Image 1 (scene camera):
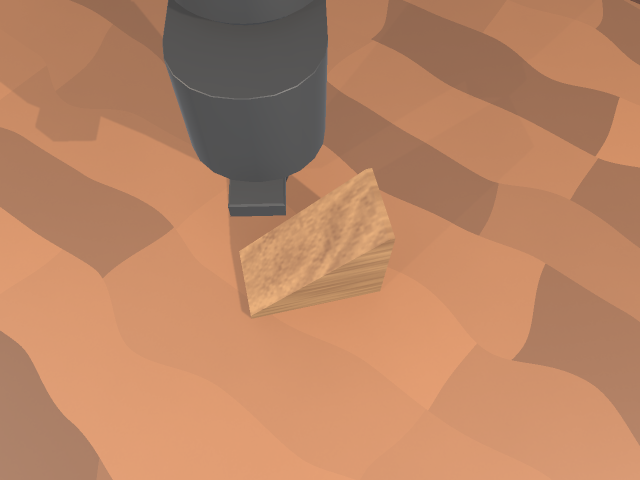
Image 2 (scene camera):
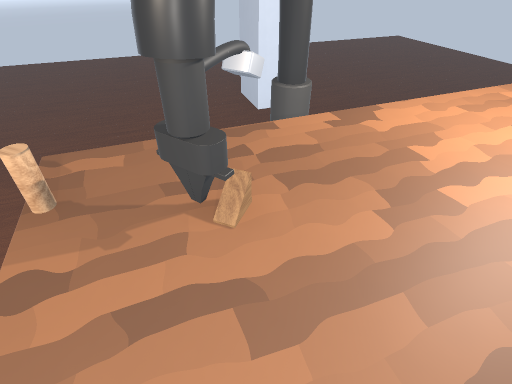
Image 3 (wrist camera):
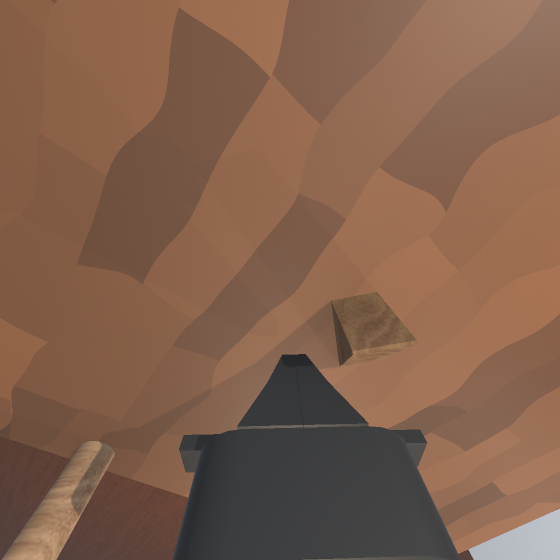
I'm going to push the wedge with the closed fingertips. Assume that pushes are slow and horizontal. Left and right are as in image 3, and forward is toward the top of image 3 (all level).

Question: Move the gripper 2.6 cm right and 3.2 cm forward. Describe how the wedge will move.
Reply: It slides, and turns clockwise by about 40° (seen from above).
